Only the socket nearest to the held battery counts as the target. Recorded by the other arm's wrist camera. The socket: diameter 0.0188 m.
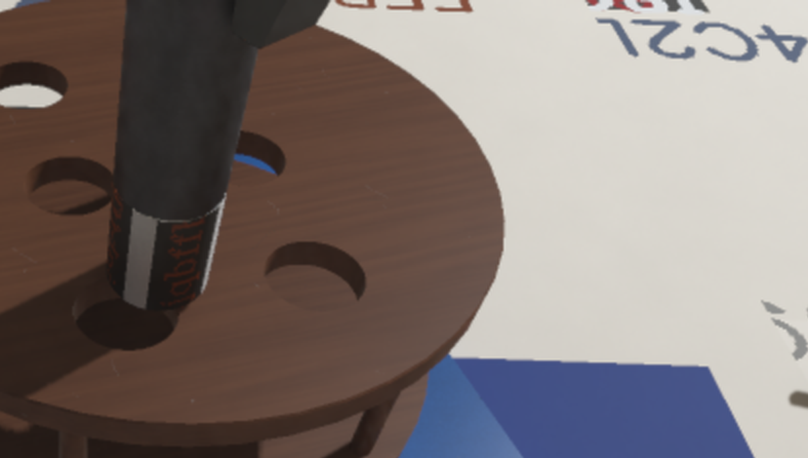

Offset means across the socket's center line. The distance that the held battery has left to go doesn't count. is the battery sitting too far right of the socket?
yes
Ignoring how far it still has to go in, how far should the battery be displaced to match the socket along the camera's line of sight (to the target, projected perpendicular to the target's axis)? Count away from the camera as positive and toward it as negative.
-8.4 mm
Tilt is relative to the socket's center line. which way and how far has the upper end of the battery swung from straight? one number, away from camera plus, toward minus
-5°
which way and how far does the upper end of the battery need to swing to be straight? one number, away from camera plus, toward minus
+5°
